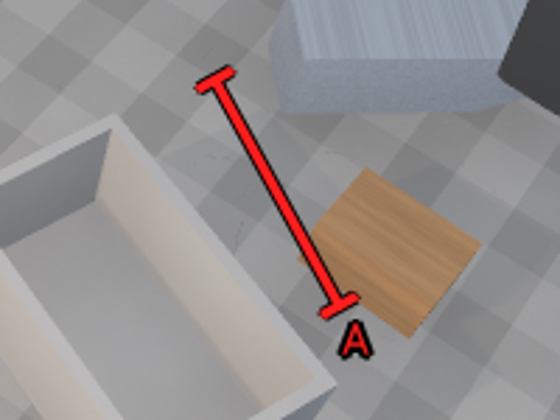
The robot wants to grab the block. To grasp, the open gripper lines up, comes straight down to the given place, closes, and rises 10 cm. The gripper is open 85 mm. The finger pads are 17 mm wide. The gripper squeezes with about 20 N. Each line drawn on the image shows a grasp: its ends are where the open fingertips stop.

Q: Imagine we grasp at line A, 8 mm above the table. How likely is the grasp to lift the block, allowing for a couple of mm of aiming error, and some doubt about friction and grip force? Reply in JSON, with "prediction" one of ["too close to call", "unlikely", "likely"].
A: {"prediction": "unlikely"}
